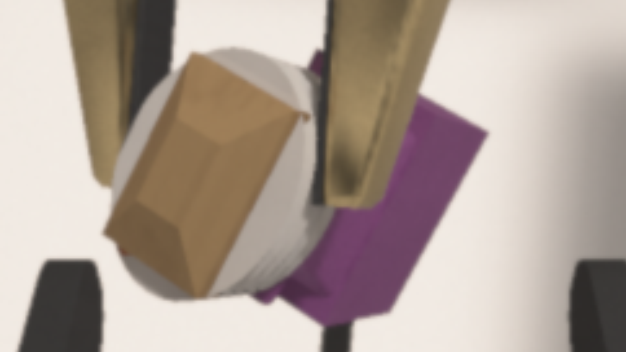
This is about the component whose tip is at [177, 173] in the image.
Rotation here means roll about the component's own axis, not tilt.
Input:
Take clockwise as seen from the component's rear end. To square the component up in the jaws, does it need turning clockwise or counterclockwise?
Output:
Clockwise
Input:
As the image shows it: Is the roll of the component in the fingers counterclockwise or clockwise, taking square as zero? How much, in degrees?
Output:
25° clockwise
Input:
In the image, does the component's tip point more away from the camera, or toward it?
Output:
Toward
